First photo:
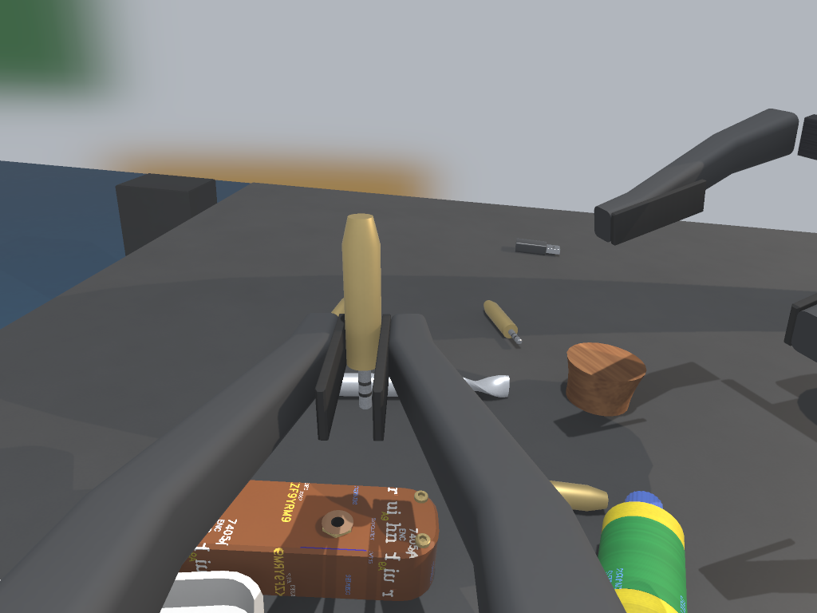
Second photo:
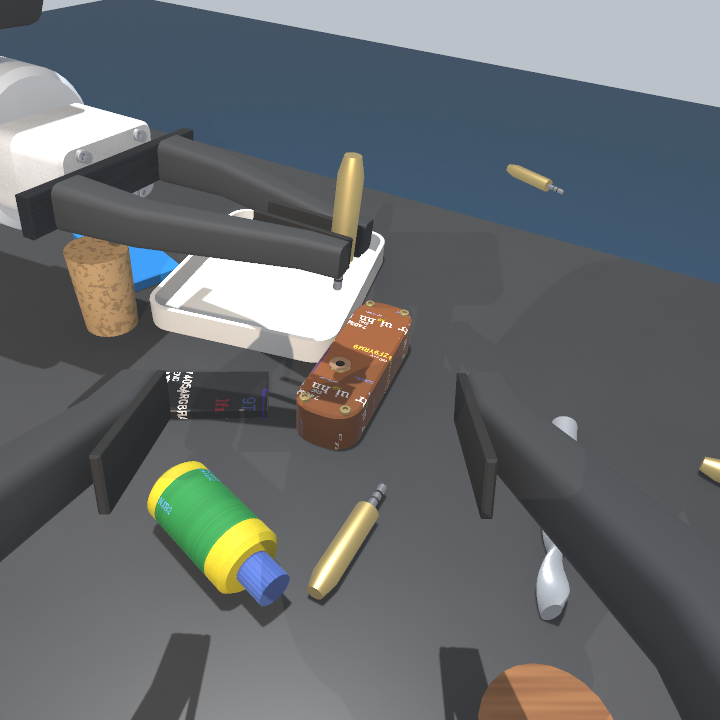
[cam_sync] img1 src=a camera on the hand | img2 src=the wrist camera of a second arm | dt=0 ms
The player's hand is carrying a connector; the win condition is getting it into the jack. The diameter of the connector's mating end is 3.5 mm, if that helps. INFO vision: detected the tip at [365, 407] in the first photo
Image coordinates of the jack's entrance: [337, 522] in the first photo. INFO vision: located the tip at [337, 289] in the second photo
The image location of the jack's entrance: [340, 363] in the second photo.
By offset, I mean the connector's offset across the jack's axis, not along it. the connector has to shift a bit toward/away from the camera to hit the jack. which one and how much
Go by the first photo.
away, 0.8 mm
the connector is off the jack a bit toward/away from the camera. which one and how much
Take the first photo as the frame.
toward, 0.8 mm
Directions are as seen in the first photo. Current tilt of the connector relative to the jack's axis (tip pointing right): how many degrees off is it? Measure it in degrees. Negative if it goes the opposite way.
+3
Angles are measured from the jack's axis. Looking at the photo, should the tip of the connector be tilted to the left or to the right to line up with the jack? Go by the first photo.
To the left.
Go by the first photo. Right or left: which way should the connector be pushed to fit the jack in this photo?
It should be pushed to the left.
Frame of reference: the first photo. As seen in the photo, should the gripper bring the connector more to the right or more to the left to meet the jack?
It should bring it more to the left.
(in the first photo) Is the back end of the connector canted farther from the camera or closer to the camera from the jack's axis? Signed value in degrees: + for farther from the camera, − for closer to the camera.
+3
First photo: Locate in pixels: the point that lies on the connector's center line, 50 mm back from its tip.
[360, 231]
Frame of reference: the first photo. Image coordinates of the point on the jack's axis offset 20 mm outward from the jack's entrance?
[338, 471]
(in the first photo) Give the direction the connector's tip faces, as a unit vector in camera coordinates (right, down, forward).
[0.00, 0.93, 0.37]
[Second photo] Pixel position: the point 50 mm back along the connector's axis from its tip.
[352, 166]
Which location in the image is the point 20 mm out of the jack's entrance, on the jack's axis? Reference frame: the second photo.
[342, 327]
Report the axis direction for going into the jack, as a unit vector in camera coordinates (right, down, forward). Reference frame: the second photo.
[-0.06, 0.77, 0.63]
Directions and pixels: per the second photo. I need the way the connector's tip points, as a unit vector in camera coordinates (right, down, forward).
[-0.12, 0.79, 0.59]
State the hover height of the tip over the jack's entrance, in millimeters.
43.5 mm
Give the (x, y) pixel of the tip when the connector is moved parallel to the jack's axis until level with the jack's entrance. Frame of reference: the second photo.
[333, 372]
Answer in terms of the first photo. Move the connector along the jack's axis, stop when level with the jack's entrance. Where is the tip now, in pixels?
[360, 524]
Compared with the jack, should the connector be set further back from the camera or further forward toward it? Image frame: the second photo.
Further back
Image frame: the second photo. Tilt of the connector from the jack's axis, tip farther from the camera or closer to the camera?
Closer
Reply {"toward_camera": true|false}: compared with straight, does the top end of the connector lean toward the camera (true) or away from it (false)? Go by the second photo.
{"toward_camera": false}
